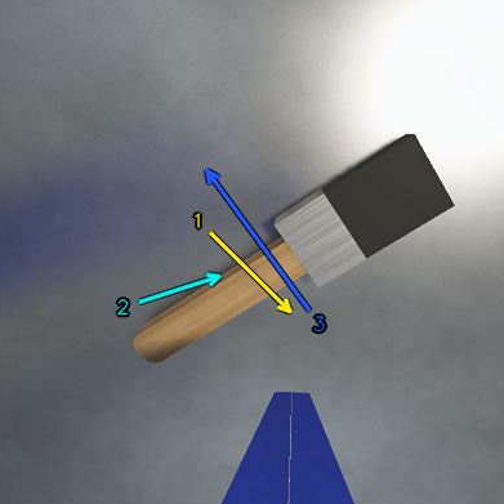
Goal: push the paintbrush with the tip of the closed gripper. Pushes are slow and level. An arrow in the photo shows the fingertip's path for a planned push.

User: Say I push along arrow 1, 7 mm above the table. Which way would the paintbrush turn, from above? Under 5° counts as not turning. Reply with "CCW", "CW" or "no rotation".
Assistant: CCW
